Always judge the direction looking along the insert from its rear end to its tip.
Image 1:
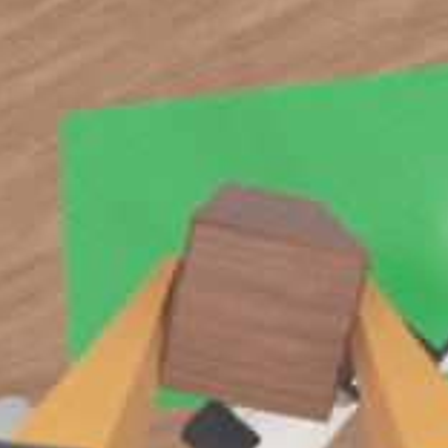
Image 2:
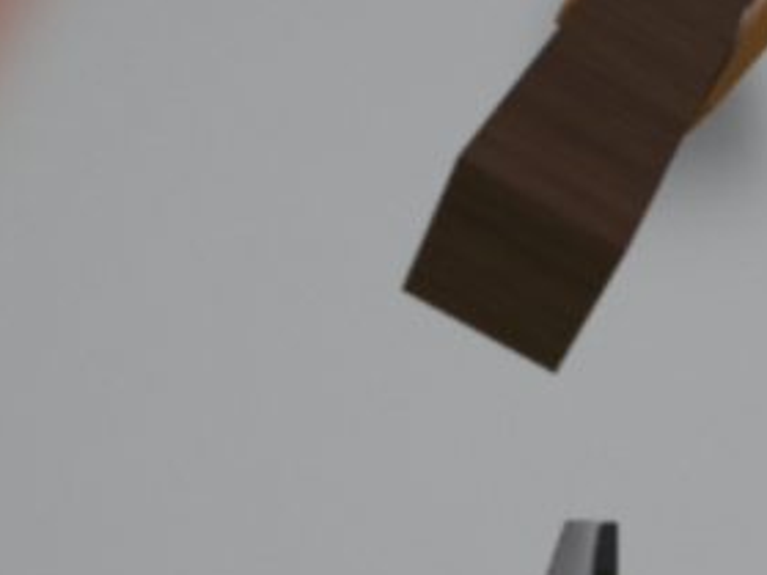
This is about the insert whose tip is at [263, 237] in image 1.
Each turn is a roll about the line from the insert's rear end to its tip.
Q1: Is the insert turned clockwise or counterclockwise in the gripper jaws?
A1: clockwise

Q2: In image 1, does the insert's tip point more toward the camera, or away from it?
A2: away

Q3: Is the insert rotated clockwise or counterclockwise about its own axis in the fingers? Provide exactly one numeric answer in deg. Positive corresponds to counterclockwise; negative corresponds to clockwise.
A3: -12
